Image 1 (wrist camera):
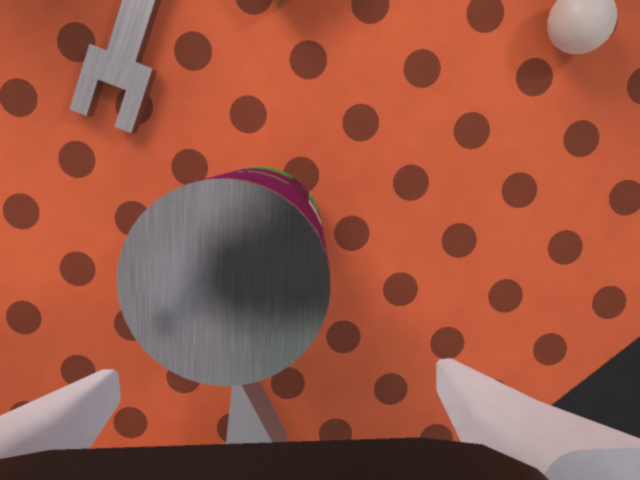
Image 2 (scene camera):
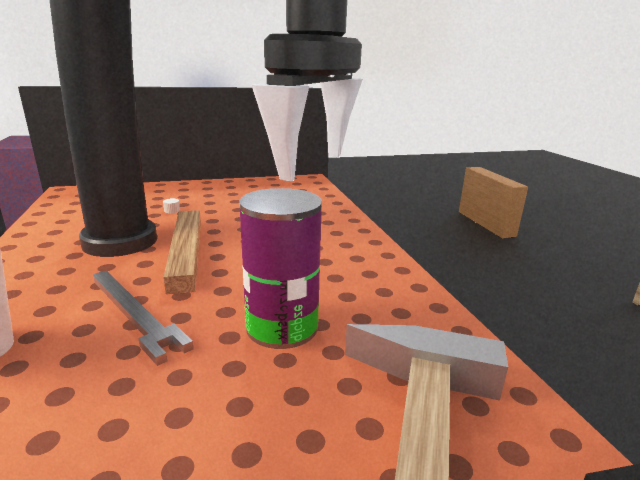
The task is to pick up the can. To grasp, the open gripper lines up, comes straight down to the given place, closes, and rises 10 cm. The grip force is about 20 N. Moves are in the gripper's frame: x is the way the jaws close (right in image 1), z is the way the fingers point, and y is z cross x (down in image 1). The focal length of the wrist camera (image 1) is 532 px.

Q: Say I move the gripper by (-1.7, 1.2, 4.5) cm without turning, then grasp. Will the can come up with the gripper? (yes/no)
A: no

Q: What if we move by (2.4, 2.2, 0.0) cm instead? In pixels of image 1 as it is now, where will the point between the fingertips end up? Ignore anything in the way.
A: (368, 452)

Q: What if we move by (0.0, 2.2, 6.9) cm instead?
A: (290, 359)

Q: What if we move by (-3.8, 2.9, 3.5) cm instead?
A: (176, 420)

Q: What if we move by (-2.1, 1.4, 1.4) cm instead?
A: (213, 406)

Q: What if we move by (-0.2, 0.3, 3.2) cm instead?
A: (278, 346)

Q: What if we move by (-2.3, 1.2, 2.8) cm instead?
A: (213, 382)
